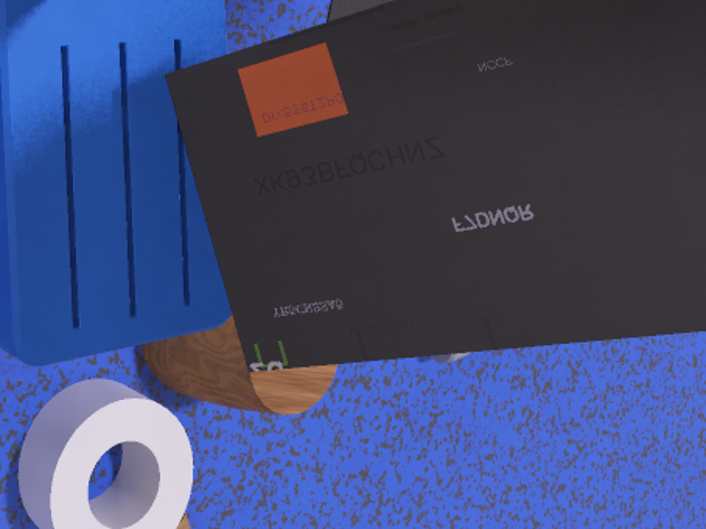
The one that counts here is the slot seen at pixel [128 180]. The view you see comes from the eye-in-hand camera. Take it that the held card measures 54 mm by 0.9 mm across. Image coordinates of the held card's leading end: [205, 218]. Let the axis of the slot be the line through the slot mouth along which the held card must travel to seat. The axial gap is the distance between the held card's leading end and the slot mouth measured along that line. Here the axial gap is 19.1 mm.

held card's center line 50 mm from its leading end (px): [527, 152]
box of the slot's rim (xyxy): [120, 47, 136, 313]
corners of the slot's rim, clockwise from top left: [120, 47], [126, 47], [136, 311], [130, 313]
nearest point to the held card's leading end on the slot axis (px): [194, 193]
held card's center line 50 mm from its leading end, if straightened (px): [475, 280]
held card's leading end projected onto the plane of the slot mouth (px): [139, 203]
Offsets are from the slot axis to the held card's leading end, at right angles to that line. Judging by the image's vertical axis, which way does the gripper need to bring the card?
Up
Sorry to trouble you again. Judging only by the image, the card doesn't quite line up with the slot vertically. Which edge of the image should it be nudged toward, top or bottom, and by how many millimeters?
Top, 4 mm
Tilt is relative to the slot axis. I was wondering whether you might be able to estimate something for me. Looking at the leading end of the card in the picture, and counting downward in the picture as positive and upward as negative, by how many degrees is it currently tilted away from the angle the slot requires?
+23°
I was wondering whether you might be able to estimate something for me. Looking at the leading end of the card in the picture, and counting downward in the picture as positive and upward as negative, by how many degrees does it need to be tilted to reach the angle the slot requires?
-23°
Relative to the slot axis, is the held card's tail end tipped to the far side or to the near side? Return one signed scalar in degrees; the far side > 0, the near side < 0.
22
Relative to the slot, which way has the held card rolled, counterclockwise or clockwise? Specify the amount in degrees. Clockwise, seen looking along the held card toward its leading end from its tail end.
0°
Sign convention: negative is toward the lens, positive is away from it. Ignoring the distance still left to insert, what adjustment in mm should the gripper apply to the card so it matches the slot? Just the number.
-4
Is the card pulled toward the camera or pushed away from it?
pushed
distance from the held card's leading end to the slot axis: 5 mm
